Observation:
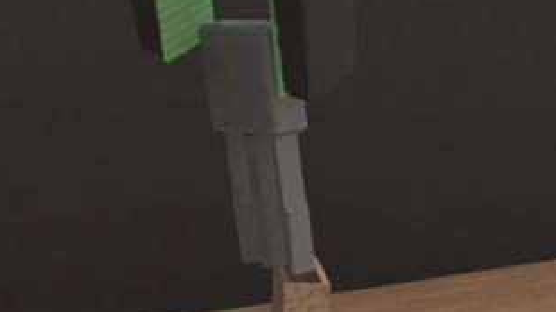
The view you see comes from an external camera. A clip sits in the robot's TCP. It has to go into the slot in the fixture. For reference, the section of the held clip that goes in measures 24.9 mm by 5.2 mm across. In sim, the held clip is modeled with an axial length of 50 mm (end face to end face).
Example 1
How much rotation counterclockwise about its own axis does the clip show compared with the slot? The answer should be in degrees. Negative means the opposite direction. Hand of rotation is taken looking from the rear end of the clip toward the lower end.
+23.9
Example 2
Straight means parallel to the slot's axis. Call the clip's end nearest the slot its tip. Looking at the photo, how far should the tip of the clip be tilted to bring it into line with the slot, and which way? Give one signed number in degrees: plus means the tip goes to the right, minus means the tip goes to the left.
-10.5°
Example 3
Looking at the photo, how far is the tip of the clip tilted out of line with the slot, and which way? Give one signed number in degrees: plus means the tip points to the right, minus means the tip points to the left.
10.5°
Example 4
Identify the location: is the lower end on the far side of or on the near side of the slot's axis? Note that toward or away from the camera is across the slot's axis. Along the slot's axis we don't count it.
near side
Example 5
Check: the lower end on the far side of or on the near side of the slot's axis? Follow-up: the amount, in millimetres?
3.8 mm to the near side
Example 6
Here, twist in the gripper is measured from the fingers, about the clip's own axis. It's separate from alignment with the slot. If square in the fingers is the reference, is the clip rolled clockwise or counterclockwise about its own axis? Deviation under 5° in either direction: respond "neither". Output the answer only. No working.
clockwise
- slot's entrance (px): (301, 270)
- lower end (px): (278, 265)
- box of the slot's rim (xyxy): [280, 257, 323, 283]
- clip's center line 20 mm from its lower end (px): (264, 169)
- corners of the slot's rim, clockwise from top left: (280, 257), (311, 258), (323, 283), (290, 282)
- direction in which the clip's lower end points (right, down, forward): [0.13, 0.97, 0.22]
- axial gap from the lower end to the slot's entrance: 1.4 mm
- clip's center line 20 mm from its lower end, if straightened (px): (282, 168)
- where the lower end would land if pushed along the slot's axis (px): (277, 272)
